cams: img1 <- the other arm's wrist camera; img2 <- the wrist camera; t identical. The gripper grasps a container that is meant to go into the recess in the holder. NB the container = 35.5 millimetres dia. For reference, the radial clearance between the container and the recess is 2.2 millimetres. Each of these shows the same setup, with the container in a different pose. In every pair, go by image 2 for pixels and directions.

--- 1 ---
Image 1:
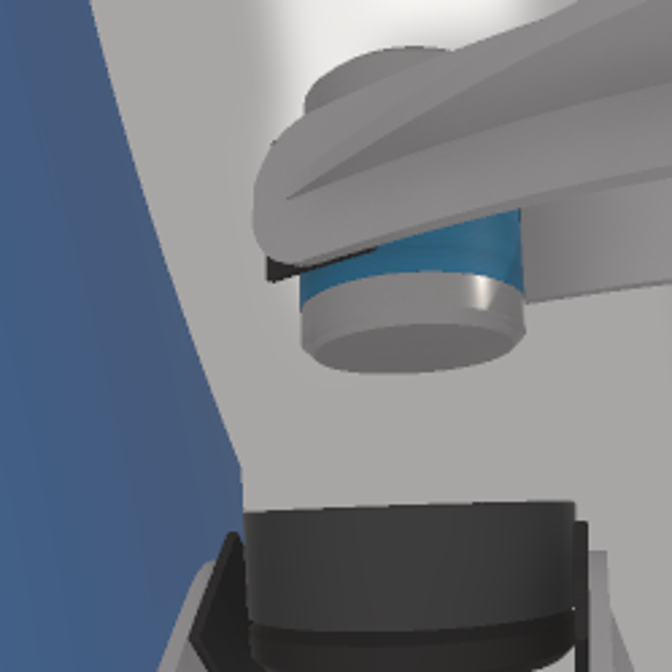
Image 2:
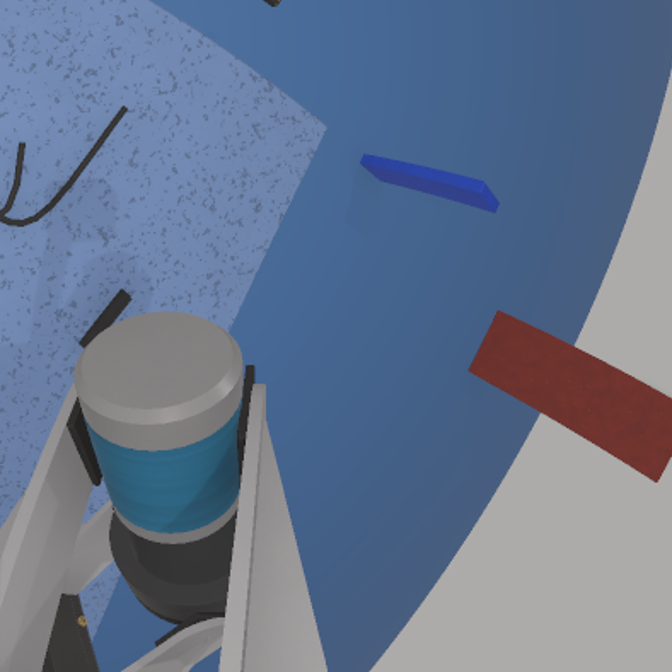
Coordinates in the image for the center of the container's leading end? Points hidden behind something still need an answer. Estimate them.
[177, 490]

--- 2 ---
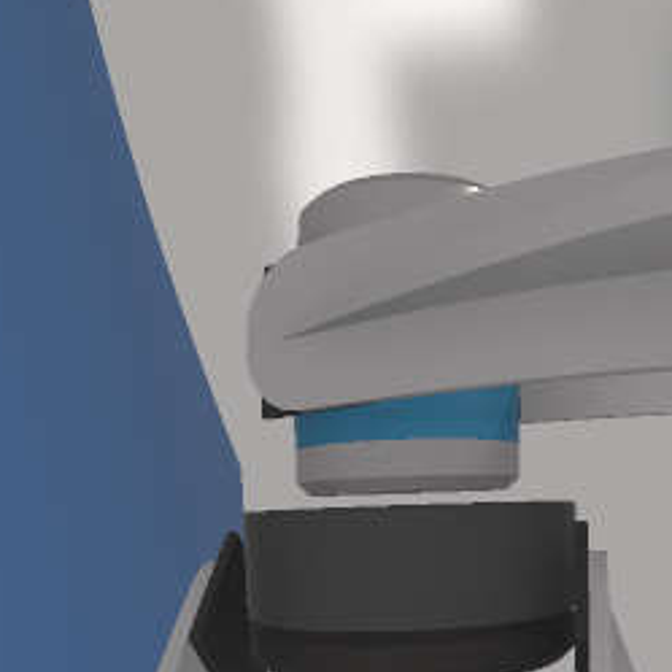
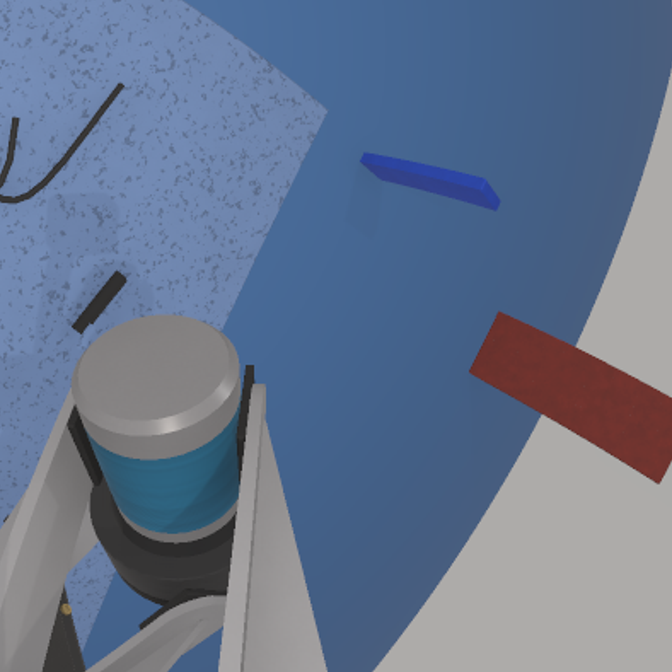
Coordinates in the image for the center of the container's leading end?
[180, 488]

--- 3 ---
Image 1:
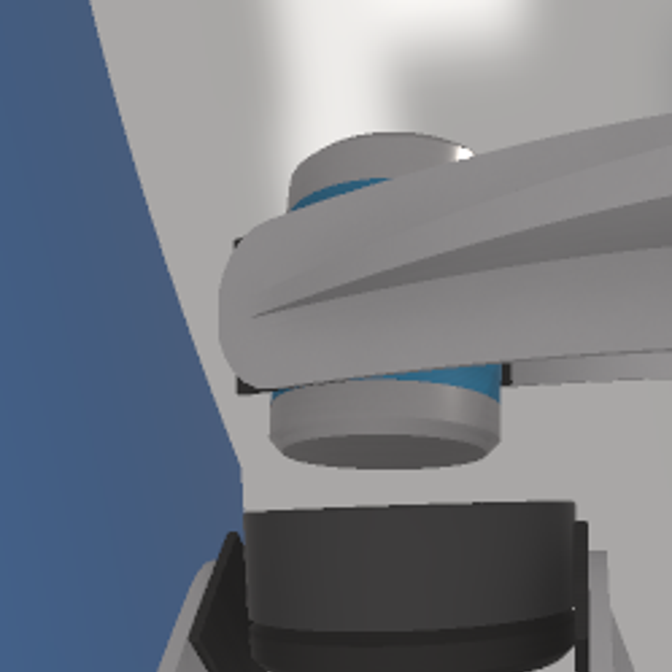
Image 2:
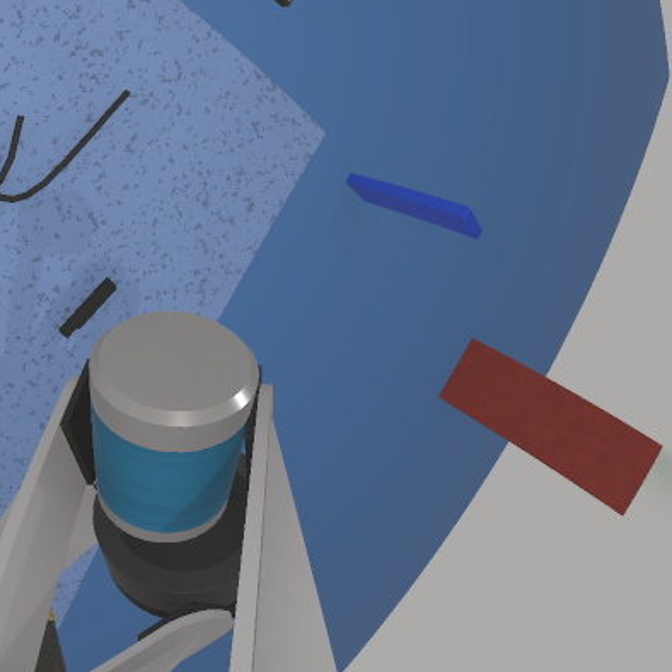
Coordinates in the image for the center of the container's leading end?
[162, 489]

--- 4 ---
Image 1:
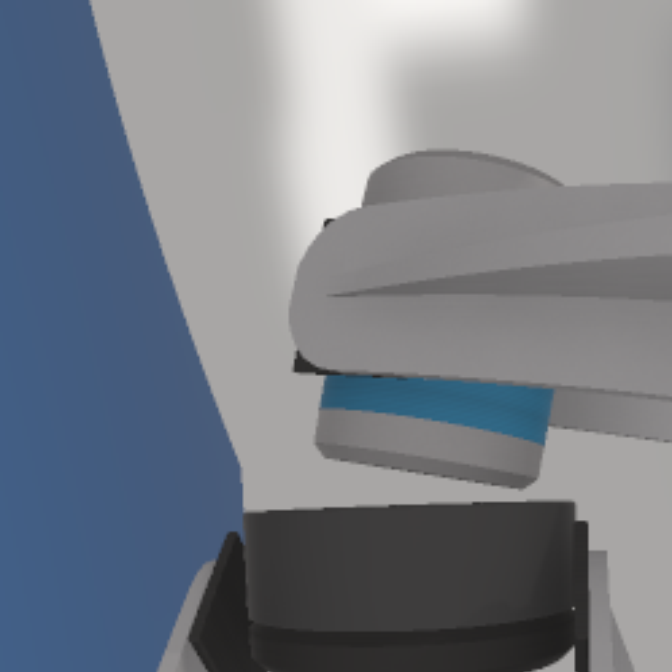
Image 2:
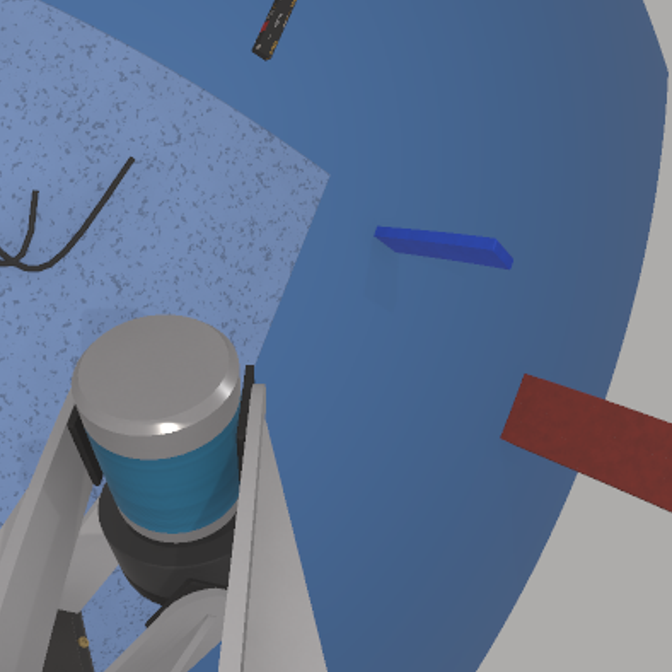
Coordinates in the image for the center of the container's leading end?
[180, 488]
